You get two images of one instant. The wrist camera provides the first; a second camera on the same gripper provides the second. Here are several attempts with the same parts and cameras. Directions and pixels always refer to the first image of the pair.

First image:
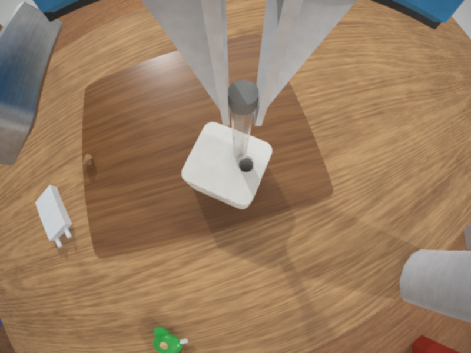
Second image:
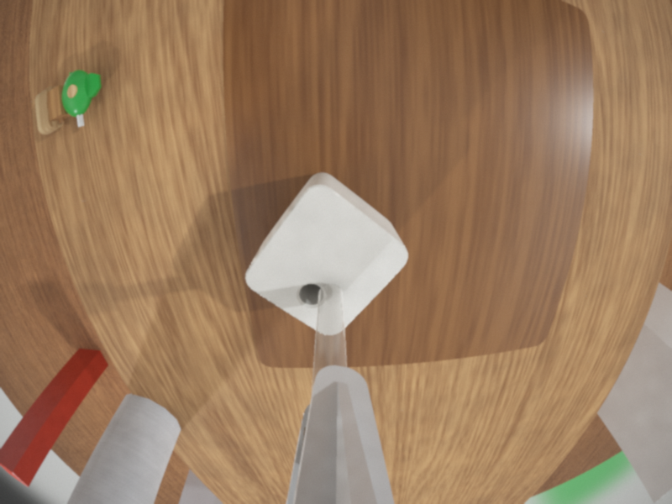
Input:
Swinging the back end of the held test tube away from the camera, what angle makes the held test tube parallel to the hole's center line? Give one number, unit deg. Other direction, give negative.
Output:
0
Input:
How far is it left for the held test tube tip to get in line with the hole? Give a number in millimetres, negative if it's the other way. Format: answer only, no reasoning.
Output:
-6.8
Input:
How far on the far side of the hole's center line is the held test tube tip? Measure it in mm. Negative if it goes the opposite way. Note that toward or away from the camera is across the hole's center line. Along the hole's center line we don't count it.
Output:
8.6
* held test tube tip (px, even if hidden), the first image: (239, 153)
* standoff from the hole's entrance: 2.9 mm

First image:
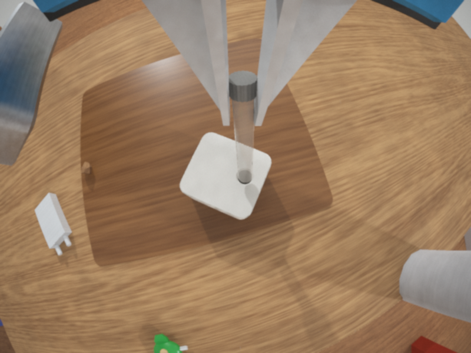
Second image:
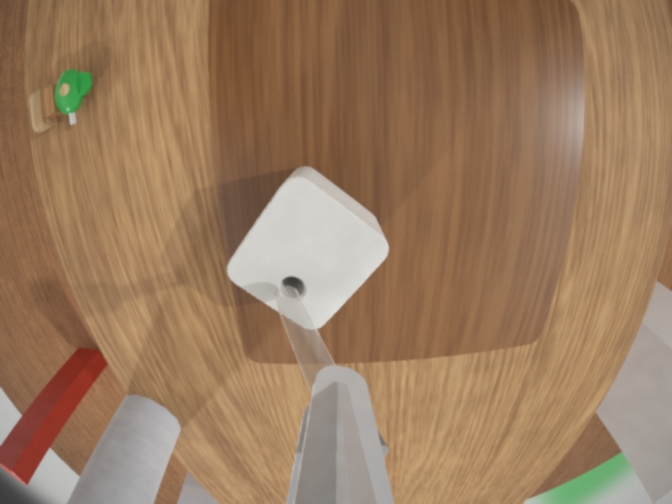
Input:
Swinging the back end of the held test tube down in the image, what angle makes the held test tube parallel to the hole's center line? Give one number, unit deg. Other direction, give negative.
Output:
20
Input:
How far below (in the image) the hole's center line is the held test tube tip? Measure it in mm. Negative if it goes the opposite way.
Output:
2.1
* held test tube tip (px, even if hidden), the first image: (245, 177)
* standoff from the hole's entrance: 8.0 mm

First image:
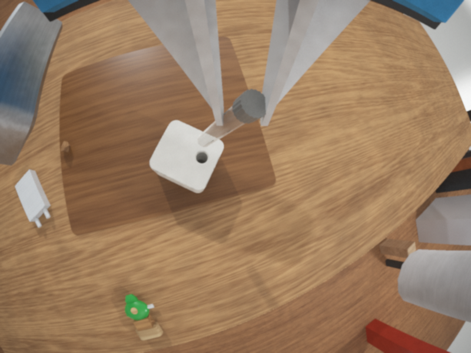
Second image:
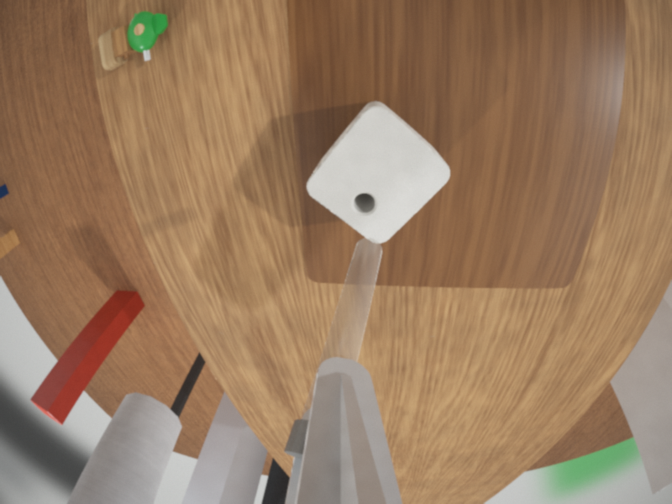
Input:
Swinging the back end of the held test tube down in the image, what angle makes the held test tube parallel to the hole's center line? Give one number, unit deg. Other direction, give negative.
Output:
-5
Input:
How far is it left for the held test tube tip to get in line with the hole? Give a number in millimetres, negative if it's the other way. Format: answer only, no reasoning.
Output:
-0.3
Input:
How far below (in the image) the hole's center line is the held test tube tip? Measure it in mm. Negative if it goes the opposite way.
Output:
-4.2
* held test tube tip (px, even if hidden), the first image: (203, 140)
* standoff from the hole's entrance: 49.3 mm

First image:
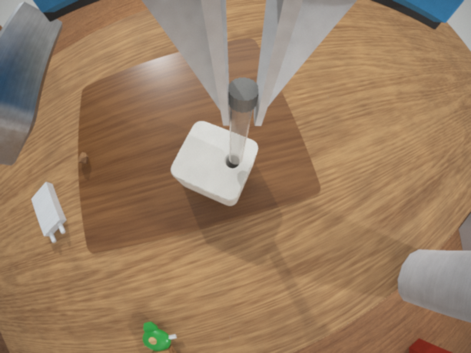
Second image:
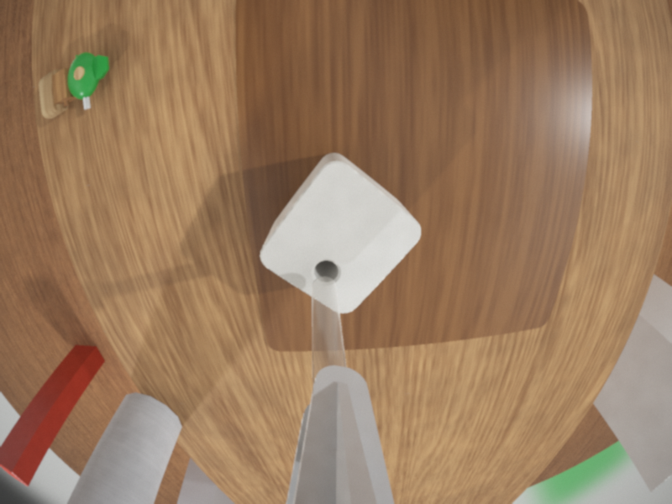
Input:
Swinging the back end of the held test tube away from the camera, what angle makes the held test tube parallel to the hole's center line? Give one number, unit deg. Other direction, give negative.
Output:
-2
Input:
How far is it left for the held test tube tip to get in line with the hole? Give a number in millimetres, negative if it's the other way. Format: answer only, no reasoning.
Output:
2.9
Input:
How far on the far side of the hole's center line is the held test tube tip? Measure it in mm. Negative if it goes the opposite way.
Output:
-0.5
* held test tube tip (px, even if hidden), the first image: (235, 158)
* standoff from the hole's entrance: 9.7 mm
